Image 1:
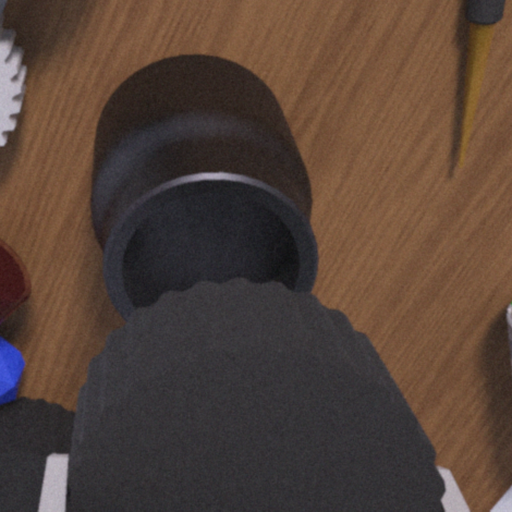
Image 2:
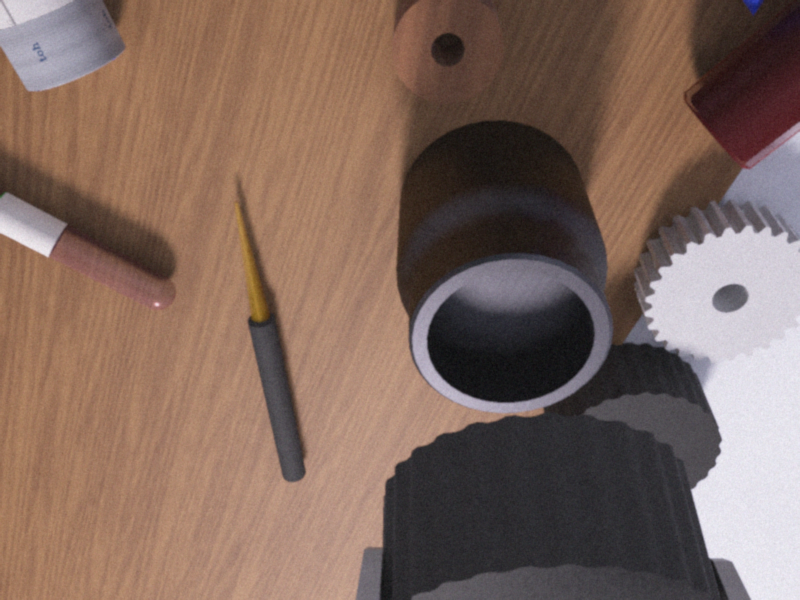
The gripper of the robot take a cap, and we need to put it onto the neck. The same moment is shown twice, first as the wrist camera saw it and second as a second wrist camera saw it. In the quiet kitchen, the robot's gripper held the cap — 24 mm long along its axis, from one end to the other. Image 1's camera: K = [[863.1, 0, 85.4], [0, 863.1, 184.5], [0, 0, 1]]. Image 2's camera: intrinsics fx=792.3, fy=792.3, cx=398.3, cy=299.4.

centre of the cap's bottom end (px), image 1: [233, 426]
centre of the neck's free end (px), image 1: [210, 270]
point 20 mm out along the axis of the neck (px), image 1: [219, 327]
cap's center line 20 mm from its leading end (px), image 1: [249, 499]
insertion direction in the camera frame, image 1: [0.04, -0.47, 0.88]
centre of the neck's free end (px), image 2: [510, 341]
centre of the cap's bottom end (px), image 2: [532, 496]
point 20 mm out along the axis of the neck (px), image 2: [518, 402]
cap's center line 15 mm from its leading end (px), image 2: [542, 578]
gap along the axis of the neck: 45.6 mm
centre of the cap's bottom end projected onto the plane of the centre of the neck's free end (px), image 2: [510, 338]
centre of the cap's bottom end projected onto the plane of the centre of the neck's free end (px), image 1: [209, 274]
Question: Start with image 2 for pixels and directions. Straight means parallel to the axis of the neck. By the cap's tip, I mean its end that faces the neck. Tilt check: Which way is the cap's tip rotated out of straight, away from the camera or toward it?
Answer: The tip is rotated 12.3° toward the camera.
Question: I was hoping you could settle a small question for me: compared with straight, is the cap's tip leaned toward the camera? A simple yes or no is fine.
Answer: Yes
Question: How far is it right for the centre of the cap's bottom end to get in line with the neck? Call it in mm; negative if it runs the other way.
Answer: -0.2
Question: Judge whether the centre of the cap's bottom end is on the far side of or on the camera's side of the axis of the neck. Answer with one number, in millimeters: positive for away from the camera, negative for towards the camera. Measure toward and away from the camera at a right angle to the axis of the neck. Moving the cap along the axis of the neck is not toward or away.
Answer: -1.0
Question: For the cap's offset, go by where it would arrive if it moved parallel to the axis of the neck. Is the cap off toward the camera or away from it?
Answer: toward
